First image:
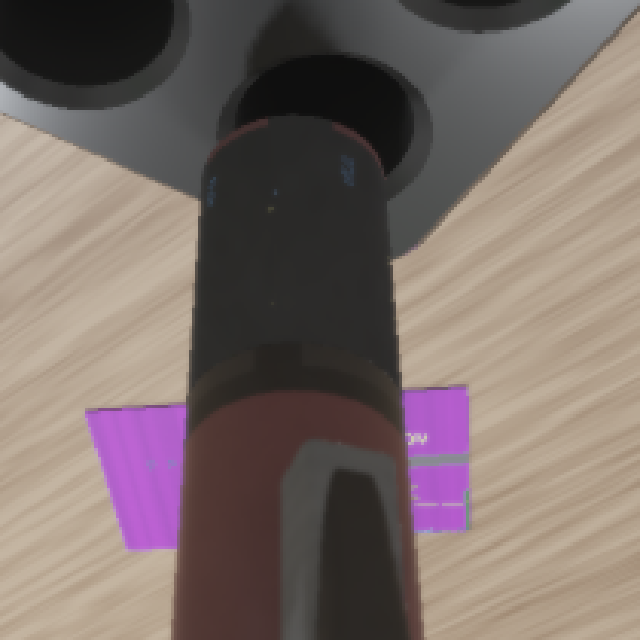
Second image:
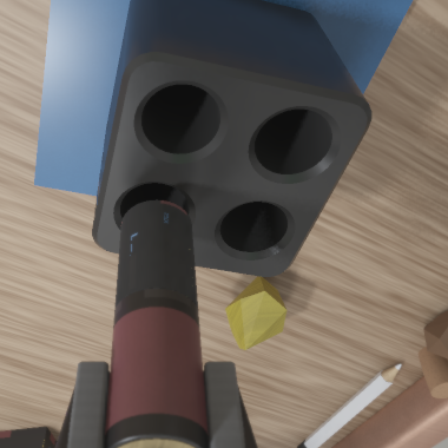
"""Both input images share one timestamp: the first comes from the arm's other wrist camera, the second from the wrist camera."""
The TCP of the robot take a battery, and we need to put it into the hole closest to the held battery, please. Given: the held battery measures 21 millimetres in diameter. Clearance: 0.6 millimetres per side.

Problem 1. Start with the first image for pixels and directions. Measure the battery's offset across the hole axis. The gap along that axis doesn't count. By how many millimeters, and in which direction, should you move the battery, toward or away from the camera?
2.0 mm away from the camera
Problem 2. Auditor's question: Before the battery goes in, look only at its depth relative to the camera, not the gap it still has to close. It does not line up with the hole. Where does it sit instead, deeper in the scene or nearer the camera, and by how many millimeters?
Nearer the camera, 2.0 mm
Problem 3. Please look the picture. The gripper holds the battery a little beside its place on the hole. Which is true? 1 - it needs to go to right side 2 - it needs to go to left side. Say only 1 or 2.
1
